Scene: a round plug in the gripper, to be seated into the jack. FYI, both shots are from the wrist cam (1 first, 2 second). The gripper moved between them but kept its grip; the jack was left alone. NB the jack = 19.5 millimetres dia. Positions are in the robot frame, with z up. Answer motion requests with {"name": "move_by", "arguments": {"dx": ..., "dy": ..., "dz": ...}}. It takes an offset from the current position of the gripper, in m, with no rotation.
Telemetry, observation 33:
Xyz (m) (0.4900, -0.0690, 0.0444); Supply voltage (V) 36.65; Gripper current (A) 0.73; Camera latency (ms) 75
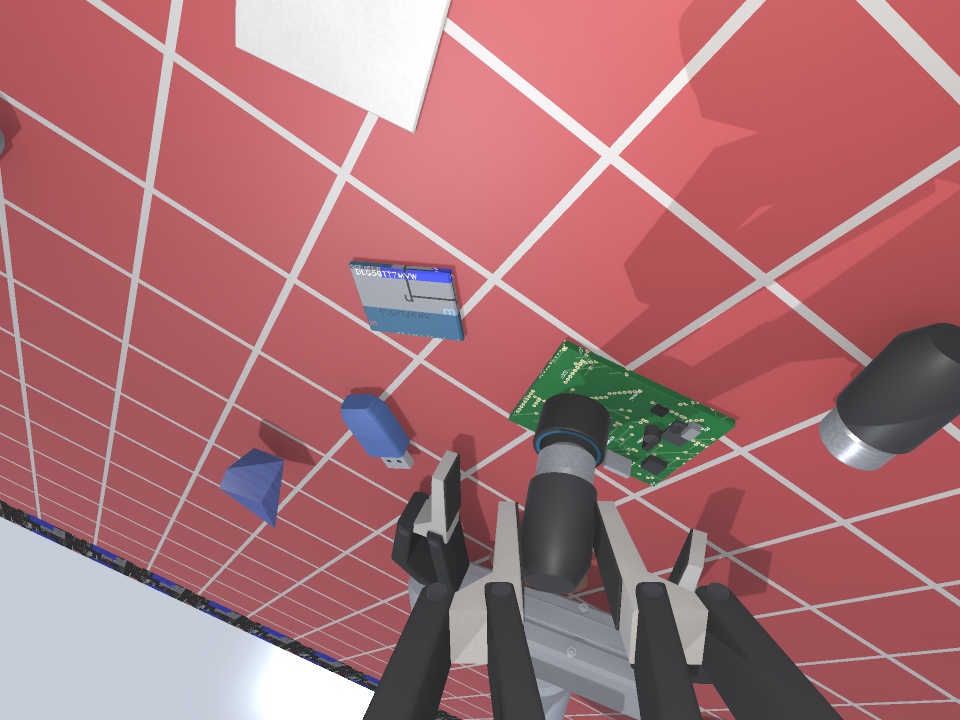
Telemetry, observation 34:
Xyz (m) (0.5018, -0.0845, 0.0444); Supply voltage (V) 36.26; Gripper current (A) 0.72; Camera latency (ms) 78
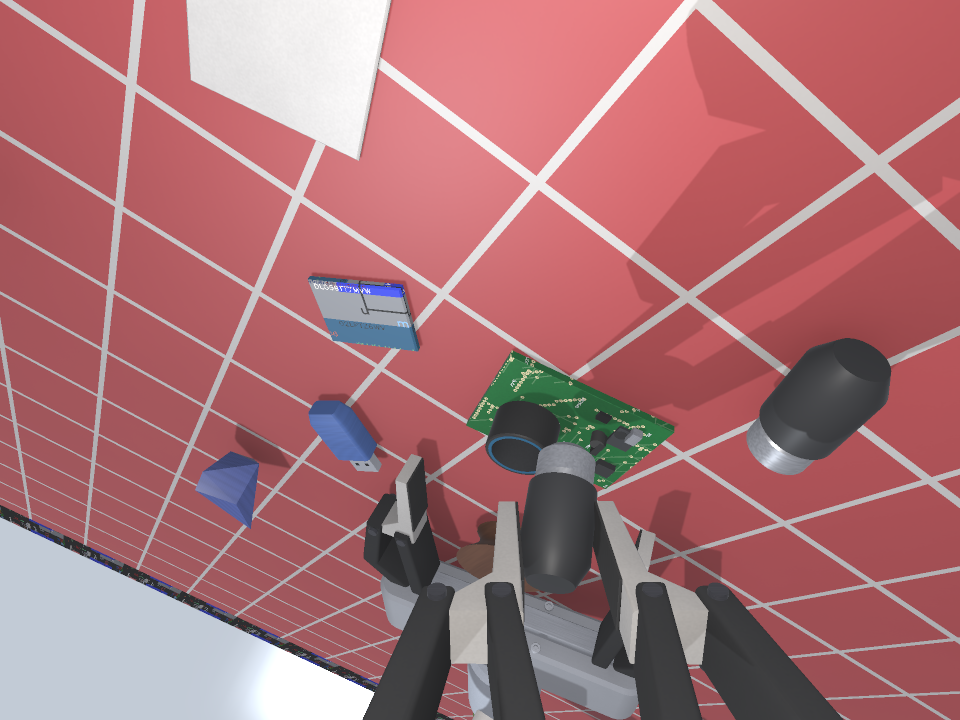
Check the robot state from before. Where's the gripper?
(0.5018, -0.0845, 0.0444)
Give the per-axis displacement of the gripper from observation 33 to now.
(0.0118, -0.0155, 0.0000)
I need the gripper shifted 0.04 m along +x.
{"name": "move_by", "arguments": {"dx": 0.0400, "dy": 0.0000, "dz": 0.0000}}
